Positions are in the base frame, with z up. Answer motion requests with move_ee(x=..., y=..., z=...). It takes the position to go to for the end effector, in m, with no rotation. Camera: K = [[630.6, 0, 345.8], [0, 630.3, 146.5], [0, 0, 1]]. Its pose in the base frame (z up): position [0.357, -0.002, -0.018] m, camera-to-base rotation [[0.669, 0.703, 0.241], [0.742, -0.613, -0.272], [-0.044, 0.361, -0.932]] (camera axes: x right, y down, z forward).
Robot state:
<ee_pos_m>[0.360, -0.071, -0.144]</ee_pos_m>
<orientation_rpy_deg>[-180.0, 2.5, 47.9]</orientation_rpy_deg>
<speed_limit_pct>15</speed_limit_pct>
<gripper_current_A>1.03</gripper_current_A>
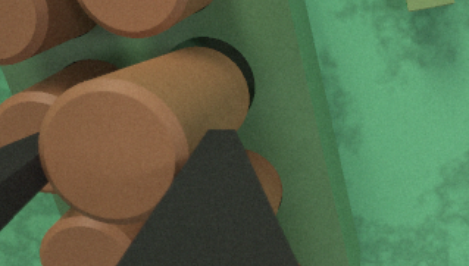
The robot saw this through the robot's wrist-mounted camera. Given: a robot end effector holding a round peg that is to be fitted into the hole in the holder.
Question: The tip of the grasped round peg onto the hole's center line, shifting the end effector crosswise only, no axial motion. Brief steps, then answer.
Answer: Now at [0.360, -0.071, -0.144]
Move by [-0.001, 0.000, 0.000]
x: 0.360 - 0.001 = 0.359
y: -0.071 + 0.000 = -0.071
z: -0.144 + 0.000 = -0.144
Final answer: move_ee(x=0.359, y=-0.071, z=-0.144)
